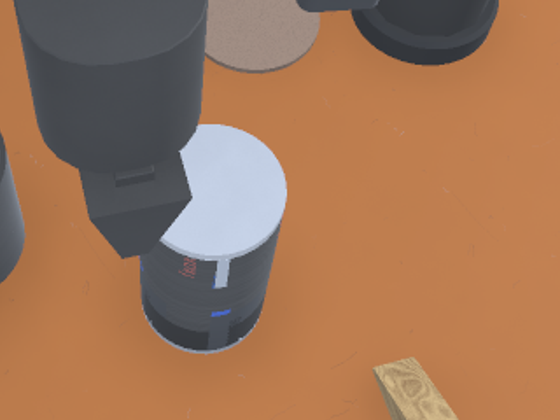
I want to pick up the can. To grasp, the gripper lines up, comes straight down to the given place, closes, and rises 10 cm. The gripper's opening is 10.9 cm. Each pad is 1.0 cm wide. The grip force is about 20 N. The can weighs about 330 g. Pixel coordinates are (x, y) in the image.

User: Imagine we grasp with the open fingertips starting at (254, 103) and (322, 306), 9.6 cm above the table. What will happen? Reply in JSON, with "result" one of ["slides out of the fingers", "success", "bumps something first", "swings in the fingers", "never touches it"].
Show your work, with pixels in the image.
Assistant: Way in: clear.
The fingers overlap it by 2.6 cm from their tips.
They meet a corner or a slope.
That's too steep for friction to hold.
Answer: {"result": "slides out of the fingers"}
